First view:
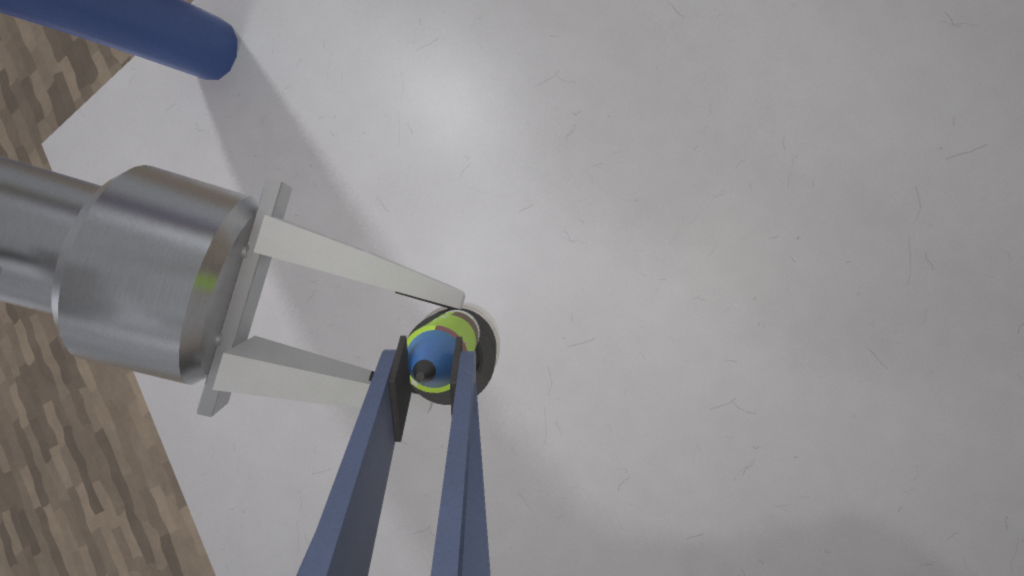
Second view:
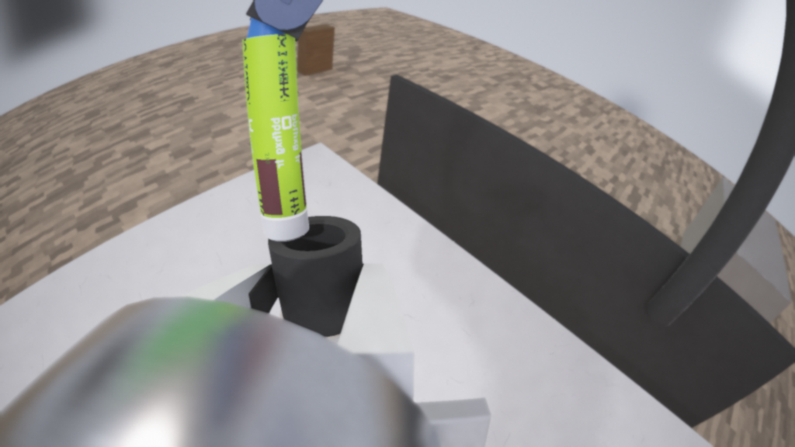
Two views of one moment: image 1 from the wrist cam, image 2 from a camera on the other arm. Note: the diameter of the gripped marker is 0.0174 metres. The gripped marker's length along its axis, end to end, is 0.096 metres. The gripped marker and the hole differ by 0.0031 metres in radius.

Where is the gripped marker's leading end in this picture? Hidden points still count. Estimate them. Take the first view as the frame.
(456, 332)
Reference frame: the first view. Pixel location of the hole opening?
(448, 359)
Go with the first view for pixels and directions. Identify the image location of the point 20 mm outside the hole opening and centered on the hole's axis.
(443, 367)
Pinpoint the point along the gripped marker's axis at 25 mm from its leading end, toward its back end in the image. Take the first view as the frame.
(450, 340)
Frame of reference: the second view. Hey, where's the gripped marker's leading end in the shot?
(286, 231)
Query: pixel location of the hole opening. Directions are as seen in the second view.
(314, 234)
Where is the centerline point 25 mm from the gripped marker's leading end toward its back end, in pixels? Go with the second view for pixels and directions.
(278, 168)
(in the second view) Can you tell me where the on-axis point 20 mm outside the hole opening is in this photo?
(308, 183)
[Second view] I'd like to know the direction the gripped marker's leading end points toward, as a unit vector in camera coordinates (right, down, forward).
[0.00, 0.91, 0.42]
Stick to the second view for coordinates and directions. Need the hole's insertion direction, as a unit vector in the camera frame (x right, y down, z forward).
[0.00, 0.91, 0.42]
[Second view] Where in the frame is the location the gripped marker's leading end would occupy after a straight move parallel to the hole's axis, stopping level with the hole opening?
(287, 234)
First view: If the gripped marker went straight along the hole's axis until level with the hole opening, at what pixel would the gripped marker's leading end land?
(457, 332)
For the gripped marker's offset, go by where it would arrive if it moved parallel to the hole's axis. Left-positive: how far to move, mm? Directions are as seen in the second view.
-10.1 mm
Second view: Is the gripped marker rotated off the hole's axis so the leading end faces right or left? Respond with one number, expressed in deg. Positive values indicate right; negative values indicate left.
0
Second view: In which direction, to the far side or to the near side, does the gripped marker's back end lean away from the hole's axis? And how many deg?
0°
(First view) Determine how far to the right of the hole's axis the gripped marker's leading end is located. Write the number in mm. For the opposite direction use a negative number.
3.1
